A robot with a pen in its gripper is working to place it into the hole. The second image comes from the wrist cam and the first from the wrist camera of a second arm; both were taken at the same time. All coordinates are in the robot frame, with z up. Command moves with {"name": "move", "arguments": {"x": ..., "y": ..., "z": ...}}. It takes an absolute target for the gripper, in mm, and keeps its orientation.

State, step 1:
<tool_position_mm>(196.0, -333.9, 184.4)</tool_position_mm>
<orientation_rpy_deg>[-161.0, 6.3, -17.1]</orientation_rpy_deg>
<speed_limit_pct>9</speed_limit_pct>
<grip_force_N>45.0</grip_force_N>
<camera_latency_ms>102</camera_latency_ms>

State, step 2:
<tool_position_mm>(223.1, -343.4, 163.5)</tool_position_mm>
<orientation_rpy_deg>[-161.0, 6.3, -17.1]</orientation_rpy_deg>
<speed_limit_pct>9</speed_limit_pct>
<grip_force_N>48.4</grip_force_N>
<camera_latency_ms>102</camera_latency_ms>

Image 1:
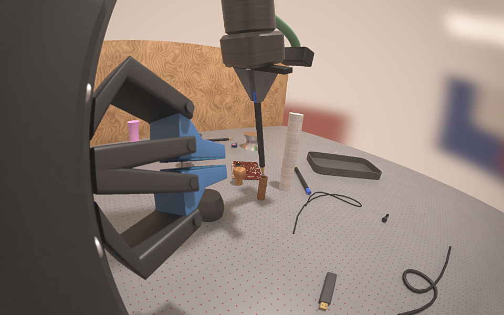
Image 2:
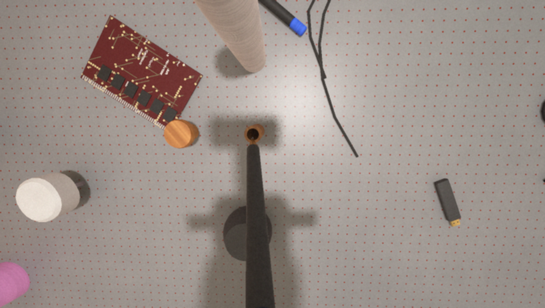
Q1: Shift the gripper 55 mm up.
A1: {"name": "move", "arguments": {"x": 223.1, "y": -343.4, "z": 218.5}}
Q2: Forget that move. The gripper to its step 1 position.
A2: {"name": "move", "arguments": {"x": 196.0, "y": -333.9, "z": 184.4}}
